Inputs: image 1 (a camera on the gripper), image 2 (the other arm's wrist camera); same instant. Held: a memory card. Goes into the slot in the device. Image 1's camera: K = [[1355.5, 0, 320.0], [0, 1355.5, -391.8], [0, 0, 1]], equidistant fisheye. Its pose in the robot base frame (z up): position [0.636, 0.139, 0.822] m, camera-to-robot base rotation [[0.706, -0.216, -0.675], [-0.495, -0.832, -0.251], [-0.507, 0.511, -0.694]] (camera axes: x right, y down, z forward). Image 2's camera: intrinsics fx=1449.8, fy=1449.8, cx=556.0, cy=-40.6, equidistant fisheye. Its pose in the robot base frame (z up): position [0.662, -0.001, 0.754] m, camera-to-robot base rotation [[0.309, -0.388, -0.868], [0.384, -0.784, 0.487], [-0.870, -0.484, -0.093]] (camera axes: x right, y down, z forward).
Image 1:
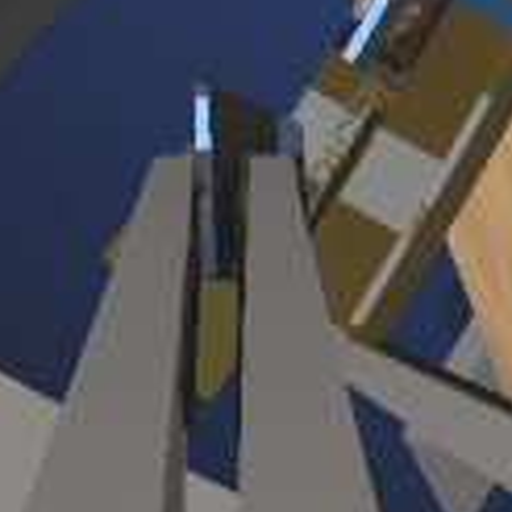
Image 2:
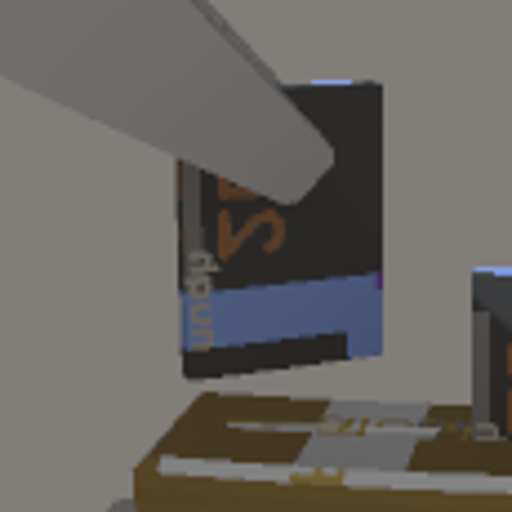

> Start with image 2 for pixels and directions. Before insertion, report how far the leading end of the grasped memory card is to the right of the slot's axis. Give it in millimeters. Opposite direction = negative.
-4.7

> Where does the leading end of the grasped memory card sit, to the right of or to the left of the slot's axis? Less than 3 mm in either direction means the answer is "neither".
Left

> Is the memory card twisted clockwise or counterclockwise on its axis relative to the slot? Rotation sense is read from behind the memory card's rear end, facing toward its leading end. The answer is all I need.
Counterclockwise

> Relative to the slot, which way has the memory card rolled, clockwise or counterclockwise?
Counterclockwise
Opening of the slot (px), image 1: (334, 184)
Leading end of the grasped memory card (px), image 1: (301, 207)
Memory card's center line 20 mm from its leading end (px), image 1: (244, 190)
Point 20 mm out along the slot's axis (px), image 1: (282, 165)
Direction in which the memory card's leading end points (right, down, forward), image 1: [0.34, 0.49, 0.80]
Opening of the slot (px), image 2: (328, 428)
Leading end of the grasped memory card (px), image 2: (285, 366)
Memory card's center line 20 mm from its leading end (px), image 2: (281, 193)
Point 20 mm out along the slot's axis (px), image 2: (324, 258)
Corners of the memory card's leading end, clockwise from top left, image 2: (182, 376), (374, 351), (383, 355), (188, 382)
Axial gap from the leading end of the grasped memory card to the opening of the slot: 7.3 mm
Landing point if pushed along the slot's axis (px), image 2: (286, 427)
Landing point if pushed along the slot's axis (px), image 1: (319, 212)
